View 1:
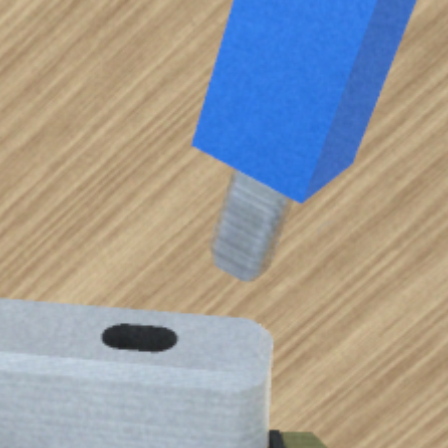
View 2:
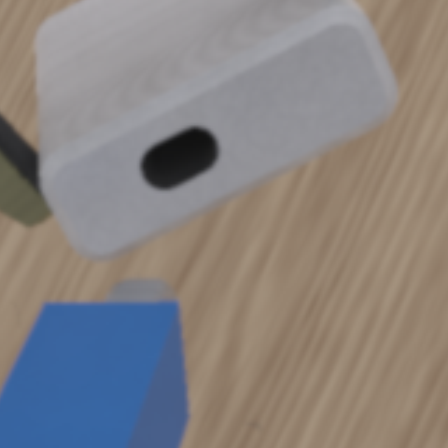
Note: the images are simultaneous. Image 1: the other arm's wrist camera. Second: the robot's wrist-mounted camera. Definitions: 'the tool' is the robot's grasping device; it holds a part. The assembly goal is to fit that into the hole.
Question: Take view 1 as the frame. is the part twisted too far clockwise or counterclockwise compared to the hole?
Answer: clockwise

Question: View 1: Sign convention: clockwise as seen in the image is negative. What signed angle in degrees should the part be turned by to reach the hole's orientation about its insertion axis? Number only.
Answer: 21

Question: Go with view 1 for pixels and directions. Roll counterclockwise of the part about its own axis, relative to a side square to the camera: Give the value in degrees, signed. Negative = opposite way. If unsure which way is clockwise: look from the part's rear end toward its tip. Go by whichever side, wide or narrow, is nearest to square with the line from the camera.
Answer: -19

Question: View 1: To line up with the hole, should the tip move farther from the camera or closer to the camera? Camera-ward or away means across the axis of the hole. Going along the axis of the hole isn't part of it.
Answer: closer

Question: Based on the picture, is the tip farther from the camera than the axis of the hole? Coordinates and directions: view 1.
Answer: yes

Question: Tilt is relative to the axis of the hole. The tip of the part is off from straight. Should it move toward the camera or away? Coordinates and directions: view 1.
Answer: toward

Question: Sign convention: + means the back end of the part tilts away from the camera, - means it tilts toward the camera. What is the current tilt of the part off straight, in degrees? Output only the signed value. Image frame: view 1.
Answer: -4

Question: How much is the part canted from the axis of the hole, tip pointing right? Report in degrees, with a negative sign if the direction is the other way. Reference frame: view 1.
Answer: -15

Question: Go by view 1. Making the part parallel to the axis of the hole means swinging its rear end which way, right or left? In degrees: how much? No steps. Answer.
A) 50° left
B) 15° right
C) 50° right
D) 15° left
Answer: D

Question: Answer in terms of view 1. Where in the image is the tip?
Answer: x=234, y=268

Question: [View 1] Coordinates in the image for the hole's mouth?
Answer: x=139, y=337

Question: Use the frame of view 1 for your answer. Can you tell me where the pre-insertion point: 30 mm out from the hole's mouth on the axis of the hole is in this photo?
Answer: x=132, y=85

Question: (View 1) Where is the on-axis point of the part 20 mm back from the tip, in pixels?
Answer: x=286, y=116

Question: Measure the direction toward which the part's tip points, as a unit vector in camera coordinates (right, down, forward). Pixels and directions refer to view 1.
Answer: [-0.24, 0.71, 0.66]

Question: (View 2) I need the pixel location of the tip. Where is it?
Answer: x=145, y=291

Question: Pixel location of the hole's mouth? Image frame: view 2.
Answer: x=179, y=158

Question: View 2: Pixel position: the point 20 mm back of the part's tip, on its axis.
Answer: x=109, y=382

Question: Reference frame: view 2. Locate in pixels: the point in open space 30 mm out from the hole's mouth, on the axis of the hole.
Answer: x=205, y=257

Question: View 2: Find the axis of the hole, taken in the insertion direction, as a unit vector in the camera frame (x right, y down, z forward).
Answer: [-0.03, -0.51, 0.86]

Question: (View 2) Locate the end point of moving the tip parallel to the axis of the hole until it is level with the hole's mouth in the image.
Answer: x=142, y=278

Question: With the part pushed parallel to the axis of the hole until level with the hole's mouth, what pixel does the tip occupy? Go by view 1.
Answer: x=233, y=297
